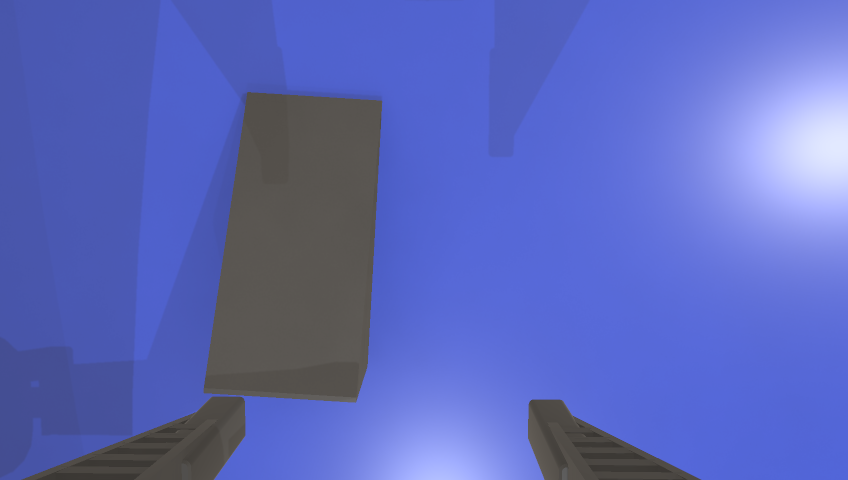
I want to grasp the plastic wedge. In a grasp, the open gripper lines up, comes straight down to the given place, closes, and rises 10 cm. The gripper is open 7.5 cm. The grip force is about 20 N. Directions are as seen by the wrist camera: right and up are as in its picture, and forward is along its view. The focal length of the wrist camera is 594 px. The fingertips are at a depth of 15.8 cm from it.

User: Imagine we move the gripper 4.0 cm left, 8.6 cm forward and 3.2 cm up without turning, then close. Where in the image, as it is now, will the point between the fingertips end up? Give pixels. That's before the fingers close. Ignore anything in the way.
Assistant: (302, 278)

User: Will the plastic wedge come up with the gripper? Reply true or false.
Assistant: true

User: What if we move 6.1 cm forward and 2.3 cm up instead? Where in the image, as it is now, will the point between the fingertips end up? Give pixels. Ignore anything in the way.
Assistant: (397, 306)

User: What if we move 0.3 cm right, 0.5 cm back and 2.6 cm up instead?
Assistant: (395, 323)

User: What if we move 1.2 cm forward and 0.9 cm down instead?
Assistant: (389, 436)
